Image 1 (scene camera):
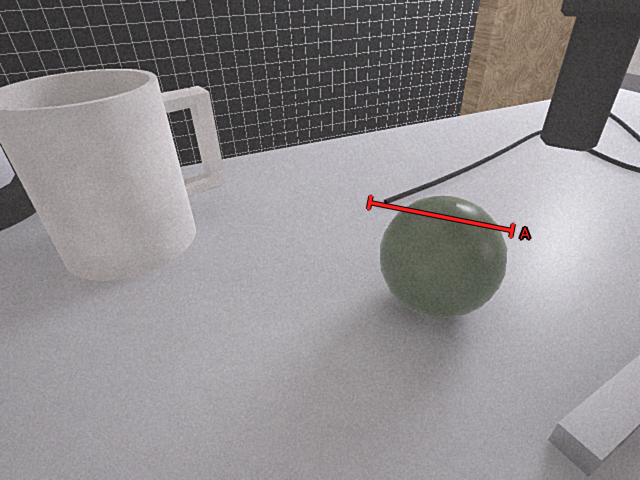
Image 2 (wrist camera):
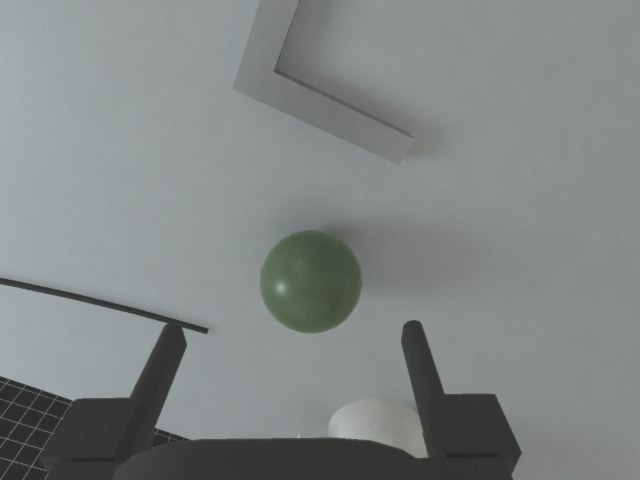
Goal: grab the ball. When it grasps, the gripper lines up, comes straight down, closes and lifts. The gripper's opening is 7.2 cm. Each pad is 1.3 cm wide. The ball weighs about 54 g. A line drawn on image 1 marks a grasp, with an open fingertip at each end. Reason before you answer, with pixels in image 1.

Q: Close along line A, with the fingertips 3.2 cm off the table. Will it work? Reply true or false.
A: Open fingertips: [369, 202] and [512, 230]
Way in: clear.
The fingers overlap it by 1.3 cm from their tips.
They only catch its edge, so the first finger pushes it aside.
Answer: false
